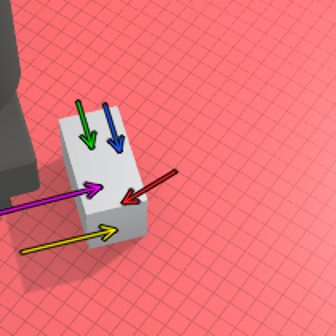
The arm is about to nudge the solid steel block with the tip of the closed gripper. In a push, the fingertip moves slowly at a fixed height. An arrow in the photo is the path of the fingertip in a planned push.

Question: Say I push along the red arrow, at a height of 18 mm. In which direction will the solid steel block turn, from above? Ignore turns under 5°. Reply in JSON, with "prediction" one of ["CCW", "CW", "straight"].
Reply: {"prediction": "CW"}
